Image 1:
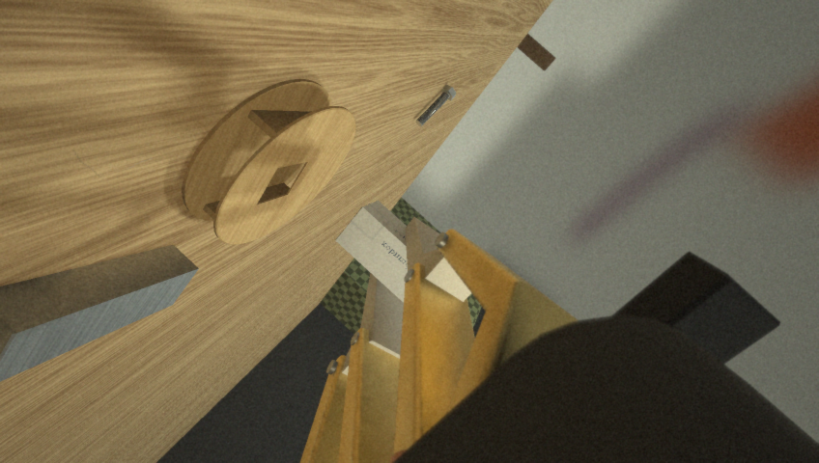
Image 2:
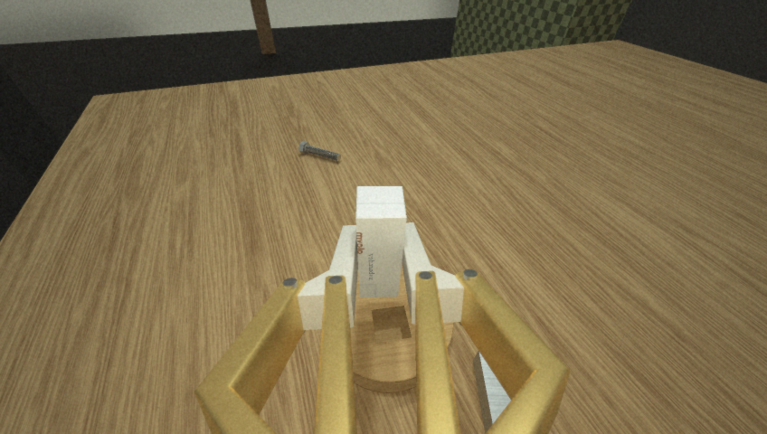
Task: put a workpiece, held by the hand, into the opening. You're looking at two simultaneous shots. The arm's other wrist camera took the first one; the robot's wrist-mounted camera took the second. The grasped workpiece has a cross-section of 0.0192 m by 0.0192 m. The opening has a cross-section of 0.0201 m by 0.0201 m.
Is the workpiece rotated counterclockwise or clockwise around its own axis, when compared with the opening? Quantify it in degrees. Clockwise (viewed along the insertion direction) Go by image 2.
clockwise, 7°

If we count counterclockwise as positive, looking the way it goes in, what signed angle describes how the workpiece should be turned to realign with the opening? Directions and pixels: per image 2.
7°

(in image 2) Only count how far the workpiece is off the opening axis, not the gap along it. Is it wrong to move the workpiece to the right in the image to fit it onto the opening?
No

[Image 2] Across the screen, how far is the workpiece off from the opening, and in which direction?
8.3 mm to the left

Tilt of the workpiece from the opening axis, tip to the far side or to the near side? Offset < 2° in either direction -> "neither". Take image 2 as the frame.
neither

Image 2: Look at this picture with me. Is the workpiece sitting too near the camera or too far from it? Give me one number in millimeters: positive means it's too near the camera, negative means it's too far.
-5.7 mm

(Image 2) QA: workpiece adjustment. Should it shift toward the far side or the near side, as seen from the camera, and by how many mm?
Near side, 5.7 mm

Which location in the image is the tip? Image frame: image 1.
[357, 218]

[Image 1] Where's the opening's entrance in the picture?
[284, 183]

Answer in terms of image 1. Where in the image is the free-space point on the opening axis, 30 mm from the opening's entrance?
[336, 231]

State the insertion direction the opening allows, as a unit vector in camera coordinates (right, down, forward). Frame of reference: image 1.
[-0.74, -0.67, 0.03]

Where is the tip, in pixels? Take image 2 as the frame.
[378, 281]

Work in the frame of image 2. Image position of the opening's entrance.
[390, 322]

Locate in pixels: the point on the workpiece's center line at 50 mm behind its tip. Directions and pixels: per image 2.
[380, 211]

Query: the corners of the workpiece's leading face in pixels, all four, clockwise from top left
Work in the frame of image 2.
[360, 267], [394, 266], [397, 296], [360, 297]

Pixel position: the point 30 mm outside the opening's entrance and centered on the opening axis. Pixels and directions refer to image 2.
[393, 294]

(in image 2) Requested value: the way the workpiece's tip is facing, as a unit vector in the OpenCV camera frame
[-0.03, 0.74, 0.68]

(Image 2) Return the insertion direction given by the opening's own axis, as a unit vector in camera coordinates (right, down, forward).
[-0.03, 0.74, 0.68]

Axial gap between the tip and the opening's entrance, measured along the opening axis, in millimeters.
32.3 mm

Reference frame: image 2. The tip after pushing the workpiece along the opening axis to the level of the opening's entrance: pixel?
[377, 312]

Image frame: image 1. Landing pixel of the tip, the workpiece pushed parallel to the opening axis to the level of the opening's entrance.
[302, 169]
